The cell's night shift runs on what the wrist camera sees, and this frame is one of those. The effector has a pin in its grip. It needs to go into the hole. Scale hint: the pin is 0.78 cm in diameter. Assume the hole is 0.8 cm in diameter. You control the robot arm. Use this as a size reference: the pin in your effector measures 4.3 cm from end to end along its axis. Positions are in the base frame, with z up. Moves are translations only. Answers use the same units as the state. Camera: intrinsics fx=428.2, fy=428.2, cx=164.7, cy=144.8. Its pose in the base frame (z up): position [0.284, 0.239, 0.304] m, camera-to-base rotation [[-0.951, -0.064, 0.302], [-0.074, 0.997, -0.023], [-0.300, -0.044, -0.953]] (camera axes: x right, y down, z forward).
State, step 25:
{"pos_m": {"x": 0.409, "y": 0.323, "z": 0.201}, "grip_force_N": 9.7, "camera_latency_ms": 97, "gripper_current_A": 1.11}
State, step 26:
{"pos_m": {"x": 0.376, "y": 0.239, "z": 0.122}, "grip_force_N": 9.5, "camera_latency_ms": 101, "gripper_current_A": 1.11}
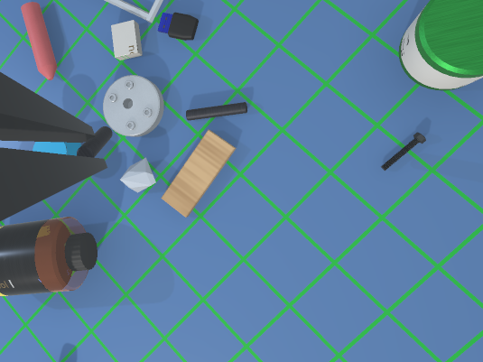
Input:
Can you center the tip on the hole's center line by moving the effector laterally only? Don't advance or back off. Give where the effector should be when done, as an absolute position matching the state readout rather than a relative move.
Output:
{"x": 0.401, "y": 0.212, "z": 0.122}

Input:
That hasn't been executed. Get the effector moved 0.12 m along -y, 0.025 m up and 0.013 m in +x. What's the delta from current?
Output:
{"x": 0.013, "y": -0.120, "z": 0.025}

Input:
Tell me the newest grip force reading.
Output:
9.5 N
